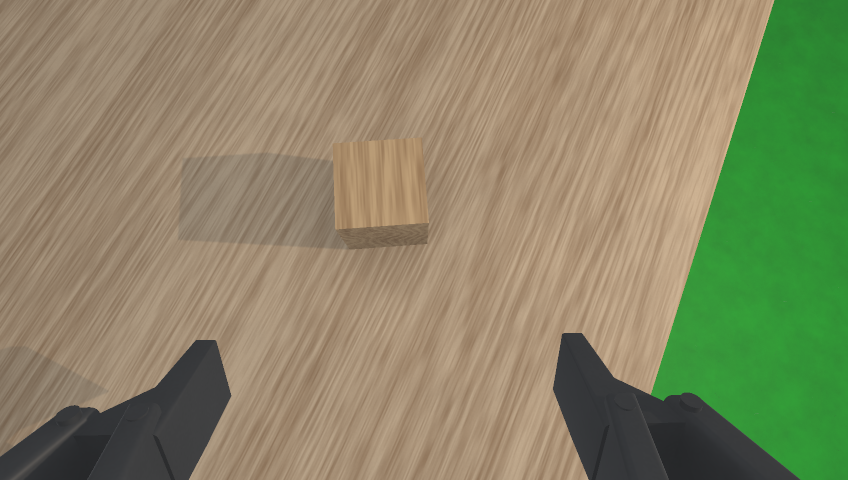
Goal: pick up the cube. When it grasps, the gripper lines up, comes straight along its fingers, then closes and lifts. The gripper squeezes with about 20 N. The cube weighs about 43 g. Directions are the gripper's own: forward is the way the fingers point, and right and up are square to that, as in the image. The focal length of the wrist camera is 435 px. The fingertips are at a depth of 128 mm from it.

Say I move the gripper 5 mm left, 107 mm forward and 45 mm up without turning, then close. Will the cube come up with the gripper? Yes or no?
Yes

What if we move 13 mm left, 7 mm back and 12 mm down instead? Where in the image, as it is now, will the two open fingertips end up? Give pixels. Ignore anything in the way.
(177, 417) and (514, 410)

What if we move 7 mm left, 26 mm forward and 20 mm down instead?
(243, 362) and (509, 357)

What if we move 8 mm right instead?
(250, 368) and (583, 362)

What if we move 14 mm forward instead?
(241, 337) and (544, 332)

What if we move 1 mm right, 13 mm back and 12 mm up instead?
(200, 368) and (583, 360)

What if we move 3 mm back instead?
(220, 375) and (559, 368)
